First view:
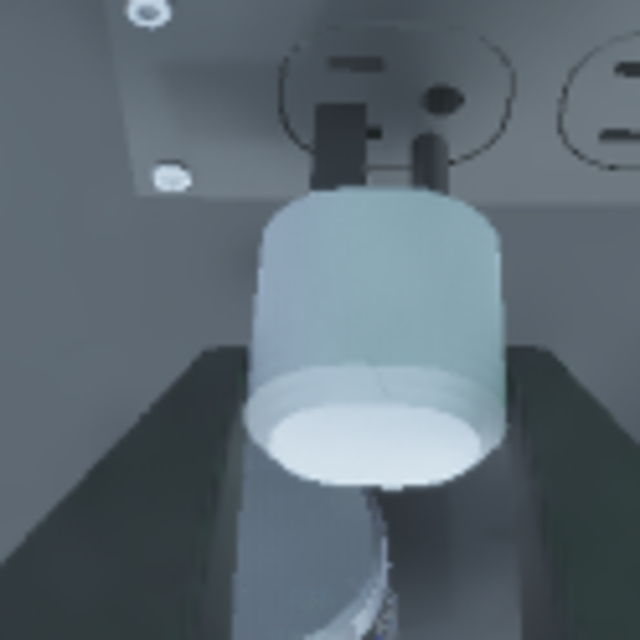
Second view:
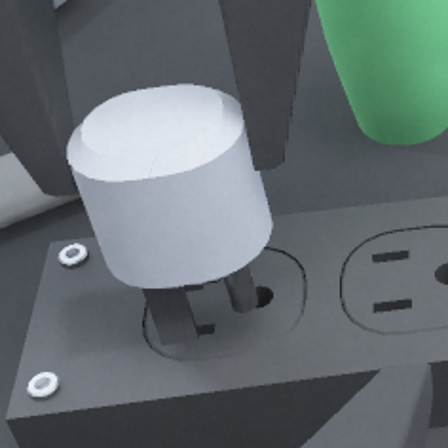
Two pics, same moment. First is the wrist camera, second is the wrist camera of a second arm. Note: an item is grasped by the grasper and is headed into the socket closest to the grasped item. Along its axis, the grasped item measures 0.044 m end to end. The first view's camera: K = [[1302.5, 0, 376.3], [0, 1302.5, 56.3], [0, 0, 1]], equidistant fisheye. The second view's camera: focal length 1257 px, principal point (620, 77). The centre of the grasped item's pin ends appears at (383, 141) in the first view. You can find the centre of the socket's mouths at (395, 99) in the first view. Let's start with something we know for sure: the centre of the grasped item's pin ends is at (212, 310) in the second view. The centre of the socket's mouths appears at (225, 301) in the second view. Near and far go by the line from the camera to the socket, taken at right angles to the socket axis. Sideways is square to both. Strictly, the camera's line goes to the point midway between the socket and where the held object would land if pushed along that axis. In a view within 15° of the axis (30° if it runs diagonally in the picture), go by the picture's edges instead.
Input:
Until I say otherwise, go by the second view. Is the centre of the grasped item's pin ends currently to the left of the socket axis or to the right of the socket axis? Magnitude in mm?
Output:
left, 2.6 mm
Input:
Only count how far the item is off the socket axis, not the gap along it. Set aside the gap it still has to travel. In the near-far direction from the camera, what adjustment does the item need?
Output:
Move it farther from the camera.
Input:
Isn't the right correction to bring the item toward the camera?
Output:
No
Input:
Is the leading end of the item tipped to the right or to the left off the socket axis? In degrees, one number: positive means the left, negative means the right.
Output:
-1
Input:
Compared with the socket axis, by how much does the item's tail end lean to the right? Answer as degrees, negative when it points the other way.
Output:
-1
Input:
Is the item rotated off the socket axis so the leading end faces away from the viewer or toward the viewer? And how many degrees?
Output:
toward, 3°
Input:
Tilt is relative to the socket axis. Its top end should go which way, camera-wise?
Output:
Toward the camera.
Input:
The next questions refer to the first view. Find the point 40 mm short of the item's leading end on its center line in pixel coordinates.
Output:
(375, 412)
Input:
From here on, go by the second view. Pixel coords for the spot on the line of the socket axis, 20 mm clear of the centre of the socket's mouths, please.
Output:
(204, 225)
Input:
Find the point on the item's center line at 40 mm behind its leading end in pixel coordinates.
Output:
(159, 139)
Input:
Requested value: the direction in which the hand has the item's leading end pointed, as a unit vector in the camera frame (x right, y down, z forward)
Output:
[0.03, 0.81, 0.59]
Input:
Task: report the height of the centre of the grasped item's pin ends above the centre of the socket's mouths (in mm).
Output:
3.0 mm
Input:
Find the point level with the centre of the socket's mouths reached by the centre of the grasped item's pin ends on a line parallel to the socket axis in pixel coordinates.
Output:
(216, 321)
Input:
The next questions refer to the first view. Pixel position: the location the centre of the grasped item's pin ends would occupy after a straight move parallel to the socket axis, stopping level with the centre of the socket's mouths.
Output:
(383, 124)
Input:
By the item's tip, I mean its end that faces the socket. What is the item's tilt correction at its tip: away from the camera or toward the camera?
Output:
The tip needs 3° toward the camera.
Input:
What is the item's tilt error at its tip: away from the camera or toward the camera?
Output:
The tip is off by 3° away from the camera.
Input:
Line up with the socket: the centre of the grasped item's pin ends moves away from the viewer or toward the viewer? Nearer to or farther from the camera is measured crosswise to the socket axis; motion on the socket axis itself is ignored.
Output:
toward
